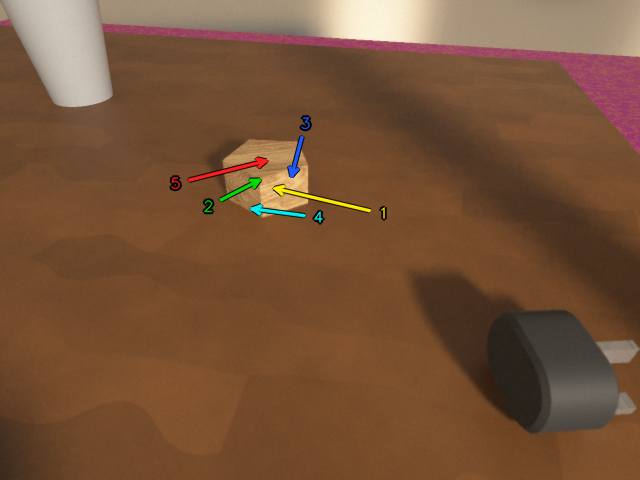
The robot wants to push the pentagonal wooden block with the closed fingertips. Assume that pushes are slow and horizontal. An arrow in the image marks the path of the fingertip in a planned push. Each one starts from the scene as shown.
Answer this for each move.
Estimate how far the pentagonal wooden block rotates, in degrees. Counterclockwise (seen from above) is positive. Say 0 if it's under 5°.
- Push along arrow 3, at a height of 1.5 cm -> -38
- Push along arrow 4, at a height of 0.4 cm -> -32
